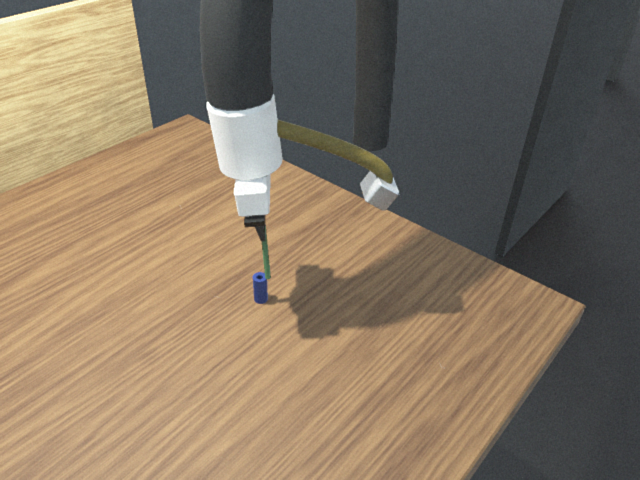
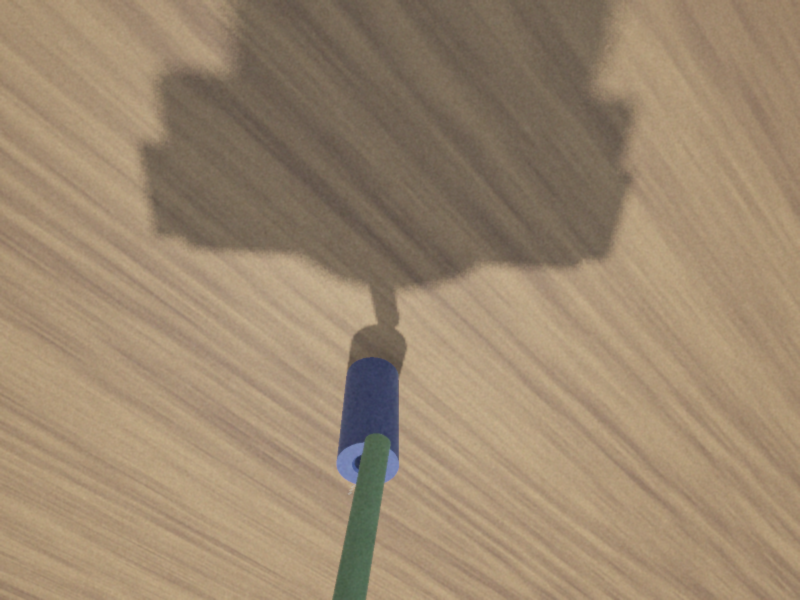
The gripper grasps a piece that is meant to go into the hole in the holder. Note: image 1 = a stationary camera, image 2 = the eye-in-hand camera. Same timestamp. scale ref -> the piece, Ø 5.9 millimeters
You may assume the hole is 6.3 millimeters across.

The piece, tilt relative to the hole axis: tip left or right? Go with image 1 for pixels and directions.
right
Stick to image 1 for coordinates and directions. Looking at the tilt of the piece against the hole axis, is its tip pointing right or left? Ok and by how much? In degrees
3° right
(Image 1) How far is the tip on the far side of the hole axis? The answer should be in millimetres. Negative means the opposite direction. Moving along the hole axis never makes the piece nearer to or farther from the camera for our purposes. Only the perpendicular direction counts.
-2.5
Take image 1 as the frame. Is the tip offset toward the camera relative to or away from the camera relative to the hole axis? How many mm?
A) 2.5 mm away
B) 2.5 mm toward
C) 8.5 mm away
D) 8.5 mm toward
B
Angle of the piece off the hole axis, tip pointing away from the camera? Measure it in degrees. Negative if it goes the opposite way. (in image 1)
-7
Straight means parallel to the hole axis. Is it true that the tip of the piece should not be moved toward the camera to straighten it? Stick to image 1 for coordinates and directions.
Yes
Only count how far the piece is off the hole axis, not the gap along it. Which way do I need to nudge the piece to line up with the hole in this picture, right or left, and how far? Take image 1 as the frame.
Left, 8.3 mm
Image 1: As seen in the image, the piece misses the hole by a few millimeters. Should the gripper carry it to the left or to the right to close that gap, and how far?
To the left, 8.3 mm
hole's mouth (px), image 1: (259, 276)
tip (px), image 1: (268, 277)
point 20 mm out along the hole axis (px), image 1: (259, 262)
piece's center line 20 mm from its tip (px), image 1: (266, 261)
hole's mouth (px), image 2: (367, 464)
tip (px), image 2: (377, 441)
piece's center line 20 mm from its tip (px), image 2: (363, 518)
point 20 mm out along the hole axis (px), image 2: (363, 540)
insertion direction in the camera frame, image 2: [-0.01, -0.54, 0.84]
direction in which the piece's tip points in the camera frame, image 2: [0.11, -0.57, 0.81]
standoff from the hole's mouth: 0.5 mm
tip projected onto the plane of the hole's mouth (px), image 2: (378, 439)
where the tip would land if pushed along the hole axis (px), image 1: (268, 278)
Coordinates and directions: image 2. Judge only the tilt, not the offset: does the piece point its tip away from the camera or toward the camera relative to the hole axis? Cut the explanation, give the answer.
toward
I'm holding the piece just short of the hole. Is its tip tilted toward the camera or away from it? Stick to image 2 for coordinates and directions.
Toward the camera.
